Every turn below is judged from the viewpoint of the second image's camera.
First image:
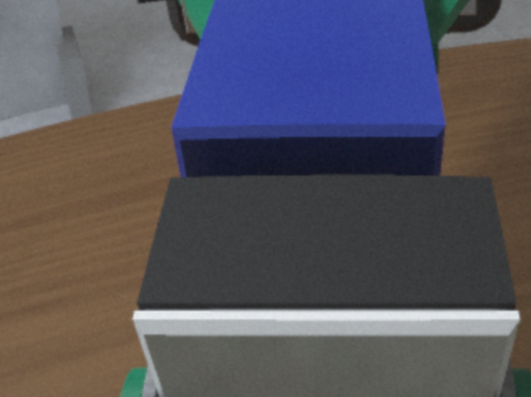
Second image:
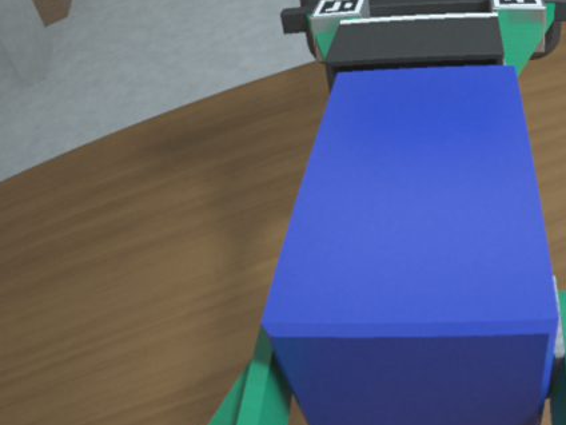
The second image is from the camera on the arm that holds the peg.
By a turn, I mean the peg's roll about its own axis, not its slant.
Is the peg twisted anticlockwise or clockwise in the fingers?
anticlockwise
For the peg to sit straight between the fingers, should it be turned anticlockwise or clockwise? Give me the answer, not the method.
clockwise
